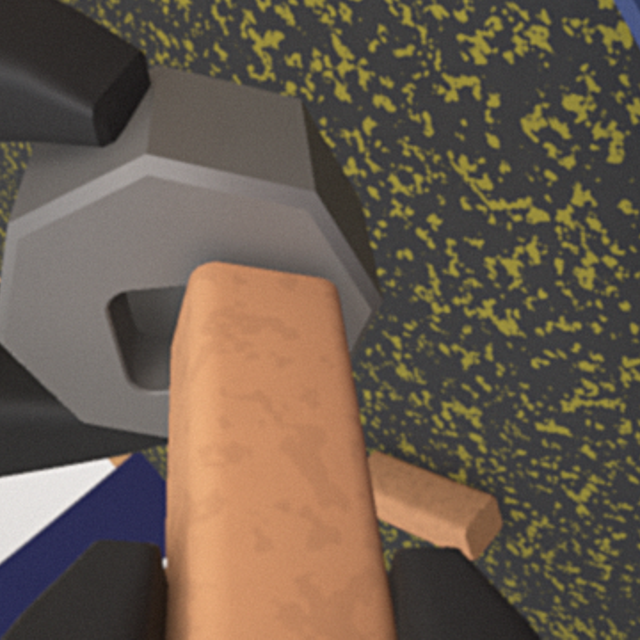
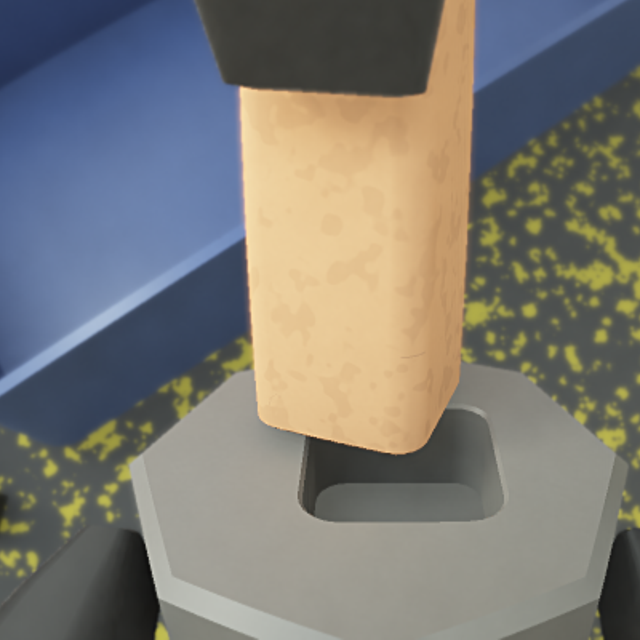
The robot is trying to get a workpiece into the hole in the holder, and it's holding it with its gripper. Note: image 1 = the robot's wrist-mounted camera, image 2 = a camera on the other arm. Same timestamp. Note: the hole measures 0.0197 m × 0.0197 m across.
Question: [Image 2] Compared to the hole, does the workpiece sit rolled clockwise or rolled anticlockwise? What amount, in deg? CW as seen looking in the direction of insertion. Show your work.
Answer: Across its leading end, its midline runs from [290, 383] to [439, 413]
Matched to the hole, that would run from [282, 397] to [442, 398]
So it's rolled about 20° clockwise
Final answer: 20° clockwise
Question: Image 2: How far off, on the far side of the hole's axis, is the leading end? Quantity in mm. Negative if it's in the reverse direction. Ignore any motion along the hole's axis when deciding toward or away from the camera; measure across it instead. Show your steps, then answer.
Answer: Image 2: leading end at [362, 398], hole at [401, 457]
Image 1: leading end at [252, 322], hole at [190, 342]
Let g be the gap along the axis, d the offset away from image 2's camera, and s the offset to the right in image 2
s ≈ -4.3 mm
In image 2 it looks 6.6 mm out along the axis: 0.8 g + 0.6 d + 0.02 s = 6.6
In image 1 it looks 8.0 mm across the axis (right is positive): 0.98 d + 0.17 s = 8.0
Solving: g = 1.7 mm, d = 8.9 mm
Final answer: 8.9
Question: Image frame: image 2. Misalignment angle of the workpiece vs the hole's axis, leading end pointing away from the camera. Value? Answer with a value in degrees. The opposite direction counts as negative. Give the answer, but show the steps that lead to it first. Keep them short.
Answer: If it were straight, the workpiece would be seen about 57° from end-on
It's seen about 58° from end-on
Its tail end leans 58 - 57 = 1° further from the camera, so its leading end points nearer to the camera
Final answer: -1
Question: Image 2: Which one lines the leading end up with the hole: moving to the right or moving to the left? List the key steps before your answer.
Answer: Leading end at [362, 398], hole at [401, 457]
Gap along the axis ≈ 1.7 mm
Pushed straight in, it lands at [362, 410]
Its miss has a component of 39.4 px to the left
Scale that way ≈ 9.21 px/mm
Offset = 39.4 / 9.21 = 4.3 mm
Final answer: Right
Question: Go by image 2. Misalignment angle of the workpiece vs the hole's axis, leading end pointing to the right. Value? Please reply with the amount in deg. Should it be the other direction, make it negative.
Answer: 0
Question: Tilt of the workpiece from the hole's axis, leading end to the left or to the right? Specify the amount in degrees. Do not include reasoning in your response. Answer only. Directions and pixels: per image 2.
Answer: 0°
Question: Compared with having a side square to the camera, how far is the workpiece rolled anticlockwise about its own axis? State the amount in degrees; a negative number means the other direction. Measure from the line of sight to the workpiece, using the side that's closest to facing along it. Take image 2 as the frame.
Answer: -21
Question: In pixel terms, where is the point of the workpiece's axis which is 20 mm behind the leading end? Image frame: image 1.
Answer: [260, 445]
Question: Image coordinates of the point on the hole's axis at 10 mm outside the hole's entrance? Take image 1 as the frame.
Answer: [188, 398]
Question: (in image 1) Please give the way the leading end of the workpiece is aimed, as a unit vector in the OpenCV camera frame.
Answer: [-0.07, -0.56, 0.83]
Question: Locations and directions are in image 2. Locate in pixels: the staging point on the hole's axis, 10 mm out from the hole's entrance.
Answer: [403, 375]
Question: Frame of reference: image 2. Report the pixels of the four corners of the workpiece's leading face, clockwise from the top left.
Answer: [321, 349], [460, 374], [414, 459], [253, 422]
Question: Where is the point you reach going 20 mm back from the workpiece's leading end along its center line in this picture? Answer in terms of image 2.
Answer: [362, 231]
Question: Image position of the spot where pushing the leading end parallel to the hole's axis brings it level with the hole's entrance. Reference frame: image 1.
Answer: [252, 313]
